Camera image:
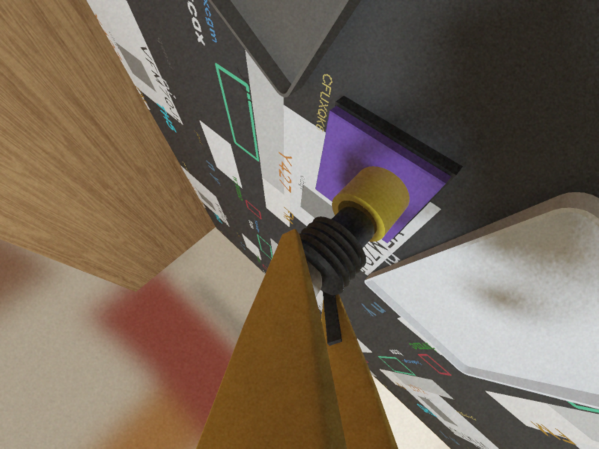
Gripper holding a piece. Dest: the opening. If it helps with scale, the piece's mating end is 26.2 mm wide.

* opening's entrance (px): (356, 218)
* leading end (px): (357, 222)
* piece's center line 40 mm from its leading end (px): (315, 265)
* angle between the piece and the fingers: 49 degrees
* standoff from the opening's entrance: 3 mm
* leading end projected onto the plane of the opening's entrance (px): (360, 219)
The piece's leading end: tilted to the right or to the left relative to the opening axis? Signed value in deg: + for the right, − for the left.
2
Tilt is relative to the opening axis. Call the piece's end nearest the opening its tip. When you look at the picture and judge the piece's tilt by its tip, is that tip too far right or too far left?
The tip is too far right.
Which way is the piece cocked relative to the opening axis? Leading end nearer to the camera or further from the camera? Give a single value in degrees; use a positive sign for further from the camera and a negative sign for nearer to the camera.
1
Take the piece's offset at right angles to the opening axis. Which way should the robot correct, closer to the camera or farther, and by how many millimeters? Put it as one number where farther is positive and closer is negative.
+2 mm
